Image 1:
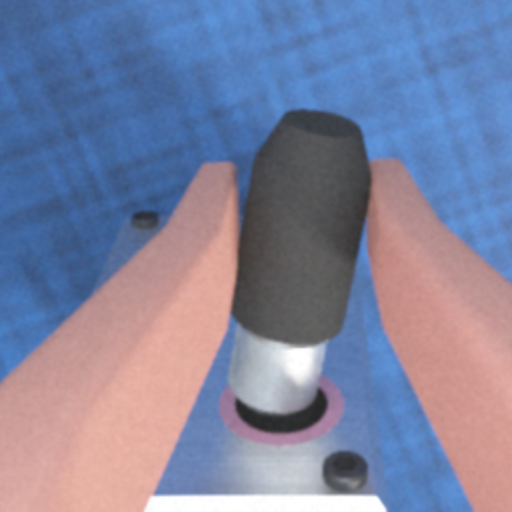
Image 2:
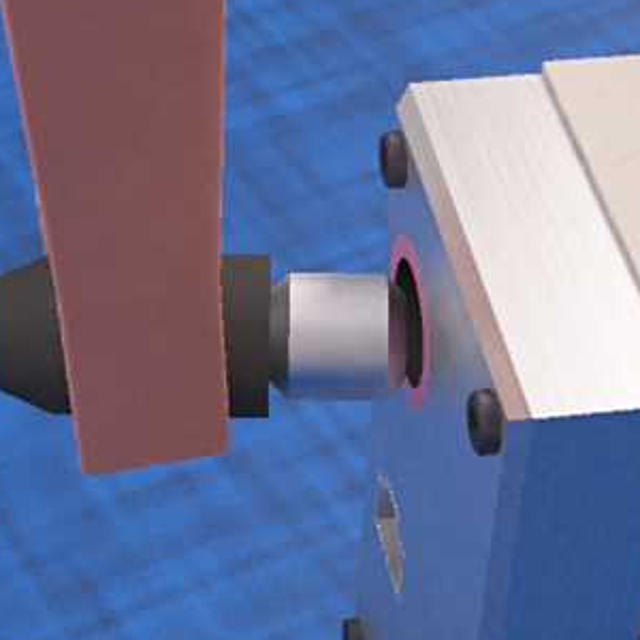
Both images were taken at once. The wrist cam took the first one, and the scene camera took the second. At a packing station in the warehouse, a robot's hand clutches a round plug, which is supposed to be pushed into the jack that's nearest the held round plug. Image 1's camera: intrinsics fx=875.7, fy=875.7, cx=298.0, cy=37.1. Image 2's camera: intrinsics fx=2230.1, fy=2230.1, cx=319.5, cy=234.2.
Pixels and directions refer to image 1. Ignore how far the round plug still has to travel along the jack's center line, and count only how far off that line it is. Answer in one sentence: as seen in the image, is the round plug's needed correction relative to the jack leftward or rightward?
Its needed correction is rightward.

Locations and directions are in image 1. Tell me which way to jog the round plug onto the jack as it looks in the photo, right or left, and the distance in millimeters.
Right, 2 millimeters

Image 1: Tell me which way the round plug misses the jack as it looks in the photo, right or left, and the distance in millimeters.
Left, 2 millimeters

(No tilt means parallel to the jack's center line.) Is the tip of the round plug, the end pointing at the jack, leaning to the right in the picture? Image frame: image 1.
No
